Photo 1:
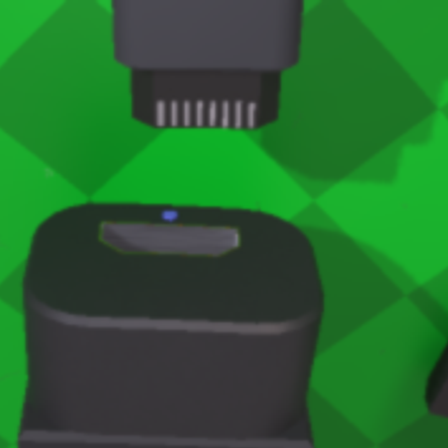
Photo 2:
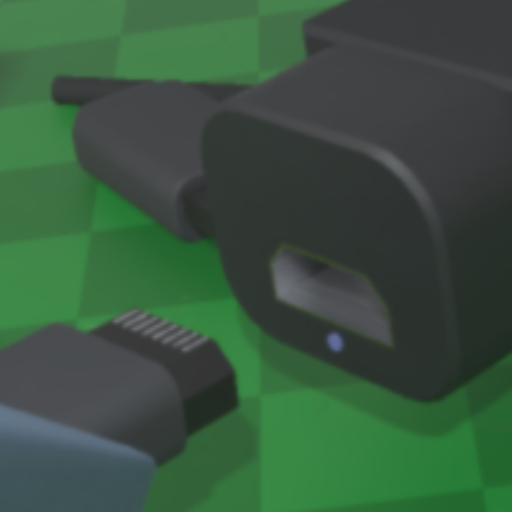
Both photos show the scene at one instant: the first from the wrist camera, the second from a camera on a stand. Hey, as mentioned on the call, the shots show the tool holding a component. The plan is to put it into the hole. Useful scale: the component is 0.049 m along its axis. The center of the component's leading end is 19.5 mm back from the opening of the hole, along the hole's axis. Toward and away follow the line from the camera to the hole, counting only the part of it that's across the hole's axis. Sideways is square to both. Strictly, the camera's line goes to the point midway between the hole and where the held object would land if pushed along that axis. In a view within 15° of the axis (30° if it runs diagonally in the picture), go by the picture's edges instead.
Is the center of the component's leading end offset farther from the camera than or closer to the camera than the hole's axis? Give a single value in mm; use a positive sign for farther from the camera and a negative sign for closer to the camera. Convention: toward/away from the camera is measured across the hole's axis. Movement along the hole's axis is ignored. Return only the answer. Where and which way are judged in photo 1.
-0.9
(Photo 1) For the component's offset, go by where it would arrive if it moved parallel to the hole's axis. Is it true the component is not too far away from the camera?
Yes
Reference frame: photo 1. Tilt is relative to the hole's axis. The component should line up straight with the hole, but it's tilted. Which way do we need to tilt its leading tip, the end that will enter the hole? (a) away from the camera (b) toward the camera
b
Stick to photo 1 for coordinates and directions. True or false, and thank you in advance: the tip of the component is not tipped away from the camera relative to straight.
False
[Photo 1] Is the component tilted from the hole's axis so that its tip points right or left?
Right
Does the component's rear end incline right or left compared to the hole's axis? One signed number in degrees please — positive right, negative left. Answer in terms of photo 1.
-3
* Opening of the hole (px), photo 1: (170, 239)
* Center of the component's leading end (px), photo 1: (204, 116)
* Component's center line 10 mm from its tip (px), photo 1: (206, 47)
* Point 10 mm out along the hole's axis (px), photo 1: (174, 176)
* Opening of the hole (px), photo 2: (328, 291)
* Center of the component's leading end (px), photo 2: (179, 351)
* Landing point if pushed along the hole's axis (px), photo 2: (307, 275)
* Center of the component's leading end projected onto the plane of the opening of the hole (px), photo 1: (194, 243)
